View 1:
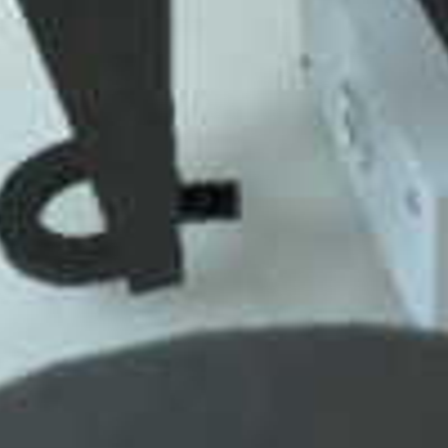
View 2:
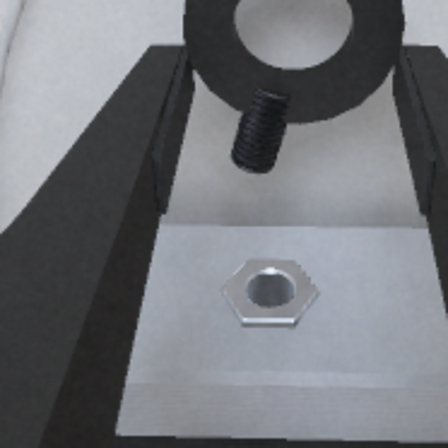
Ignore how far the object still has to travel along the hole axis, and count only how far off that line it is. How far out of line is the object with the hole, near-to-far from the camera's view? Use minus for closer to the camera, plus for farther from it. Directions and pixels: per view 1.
+4.2 mm

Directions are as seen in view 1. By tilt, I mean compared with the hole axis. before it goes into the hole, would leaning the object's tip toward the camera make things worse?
yes

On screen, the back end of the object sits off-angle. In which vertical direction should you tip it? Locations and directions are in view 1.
Down

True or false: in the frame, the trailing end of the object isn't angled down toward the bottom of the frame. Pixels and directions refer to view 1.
True

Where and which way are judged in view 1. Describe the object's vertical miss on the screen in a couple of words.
Too far down

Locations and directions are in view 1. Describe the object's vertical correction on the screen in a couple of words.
Move it up

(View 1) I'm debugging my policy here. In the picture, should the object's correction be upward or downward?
Upward
